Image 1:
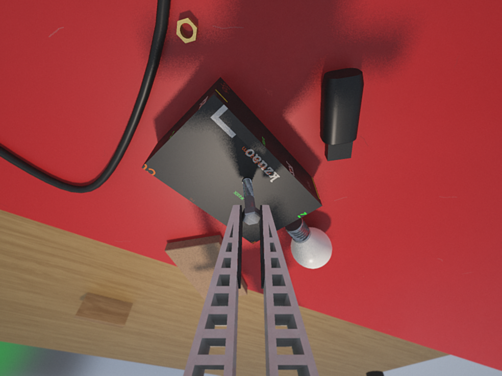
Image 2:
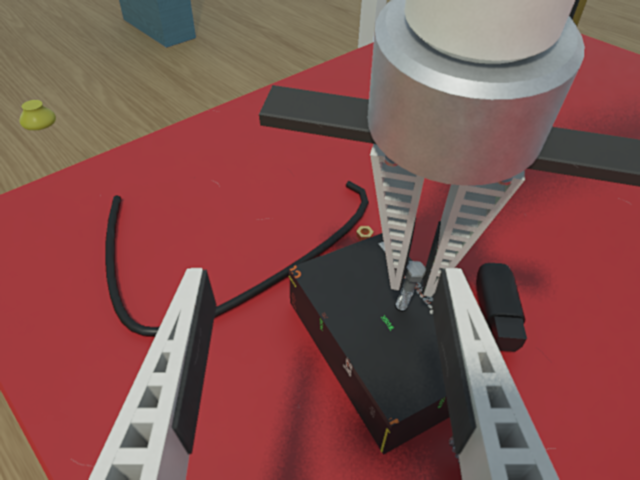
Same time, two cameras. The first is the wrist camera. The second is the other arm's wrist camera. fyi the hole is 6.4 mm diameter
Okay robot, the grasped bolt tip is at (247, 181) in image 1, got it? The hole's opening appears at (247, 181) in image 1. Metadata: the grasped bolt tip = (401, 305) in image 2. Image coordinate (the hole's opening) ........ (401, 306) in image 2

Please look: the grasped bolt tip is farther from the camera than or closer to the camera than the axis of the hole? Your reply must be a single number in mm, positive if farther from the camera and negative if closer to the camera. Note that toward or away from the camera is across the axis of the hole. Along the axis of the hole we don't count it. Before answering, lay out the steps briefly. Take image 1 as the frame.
Image 1: tip at (247, 181), hole at (247, 181)
Image 2: tip at (401, 305), hole at (401, 306)
Let g be the gap along the axis, d the offset away from image 1's camera, and s the offset to the right in image 1
s ≈ 0.0 mm
In image 1 it looks 0.2 mm out along the axis: 0.62 g + 0.79 d = 0.2
In image 2 it looks 0.4 mm out along the axis: 0.62 g - 0.78 d + 0.02 s = 0.4
Solving: g = 0.5 mm, d = -0.1 mm
Answer: -0.1
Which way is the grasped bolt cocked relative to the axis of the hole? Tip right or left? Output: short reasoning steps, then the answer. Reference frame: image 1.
Tip at (247, 181)
30 mm back along its center line: (251, 217)
If it were straight, that would be at (246, 216)
The difference has a component of 5.3 px right
At about 1.89 px/mm, that's 5.3 / 1.89 = 2.8 mm
Its tail end leans asin(2.8 / 30) = 5° that way, so its tip points left
Answer: Left
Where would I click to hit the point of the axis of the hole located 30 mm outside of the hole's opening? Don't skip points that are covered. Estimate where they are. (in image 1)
(246, 216)
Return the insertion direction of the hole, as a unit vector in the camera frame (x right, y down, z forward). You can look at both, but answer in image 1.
[0.00, -0.64, 0.77]
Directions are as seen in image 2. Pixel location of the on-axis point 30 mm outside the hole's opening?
(410, 267)
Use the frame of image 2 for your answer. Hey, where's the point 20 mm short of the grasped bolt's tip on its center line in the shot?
(410, 282)
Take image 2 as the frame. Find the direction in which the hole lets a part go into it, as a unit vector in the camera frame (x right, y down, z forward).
[-0.03, 0.71, 0.70]
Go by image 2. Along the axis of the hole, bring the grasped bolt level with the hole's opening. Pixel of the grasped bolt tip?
(401, 306)
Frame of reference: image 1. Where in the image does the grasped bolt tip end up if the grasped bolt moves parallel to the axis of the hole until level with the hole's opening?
(247, 181)
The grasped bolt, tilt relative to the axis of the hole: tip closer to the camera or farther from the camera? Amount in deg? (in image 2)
2° farther
